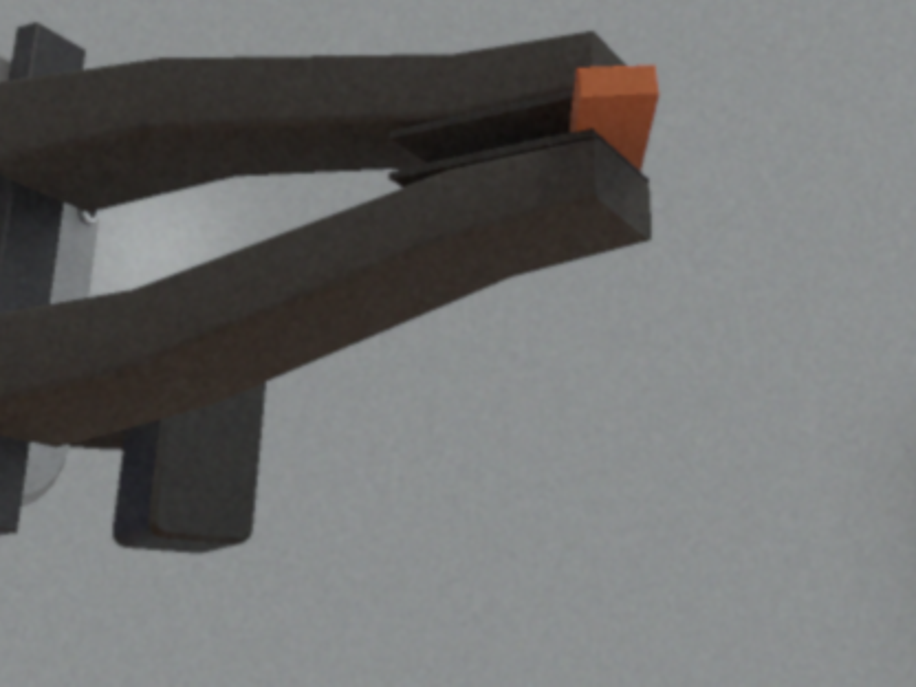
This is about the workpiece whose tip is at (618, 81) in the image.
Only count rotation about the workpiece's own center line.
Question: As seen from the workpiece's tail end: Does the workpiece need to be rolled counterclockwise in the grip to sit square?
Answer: Yes

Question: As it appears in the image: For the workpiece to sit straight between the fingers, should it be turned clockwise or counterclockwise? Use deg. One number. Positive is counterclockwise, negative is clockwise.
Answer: -3.7

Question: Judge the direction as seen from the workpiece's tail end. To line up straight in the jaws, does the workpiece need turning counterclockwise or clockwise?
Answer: Counterclockwise
